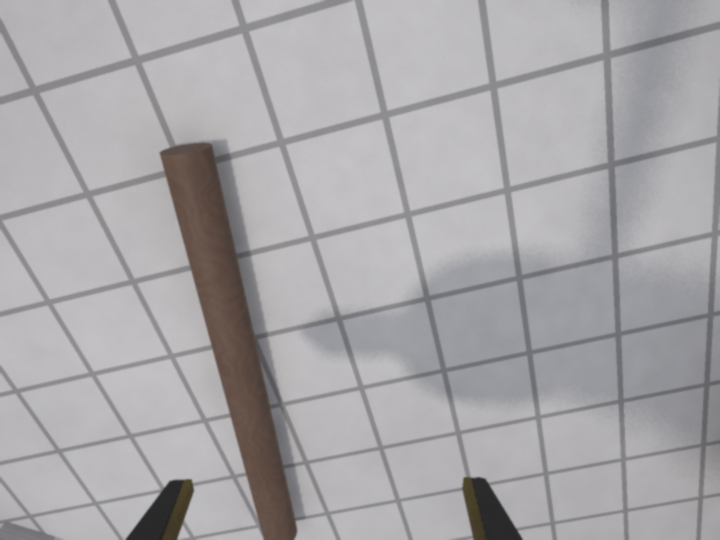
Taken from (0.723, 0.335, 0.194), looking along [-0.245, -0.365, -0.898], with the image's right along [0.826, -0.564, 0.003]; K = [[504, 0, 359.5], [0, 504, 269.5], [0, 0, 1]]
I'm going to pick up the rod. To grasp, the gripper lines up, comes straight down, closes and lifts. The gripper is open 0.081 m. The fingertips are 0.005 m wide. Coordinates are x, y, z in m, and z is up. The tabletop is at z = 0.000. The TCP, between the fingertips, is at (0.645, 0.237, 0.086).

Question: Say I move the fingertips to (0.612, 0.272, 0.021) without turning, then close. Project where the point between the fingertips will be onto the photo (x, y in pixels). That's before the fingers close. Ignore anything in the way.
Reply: (221, 335)

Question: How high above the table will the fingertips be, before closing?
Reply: 0.021 m

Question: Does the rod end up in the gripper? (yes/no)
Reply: no
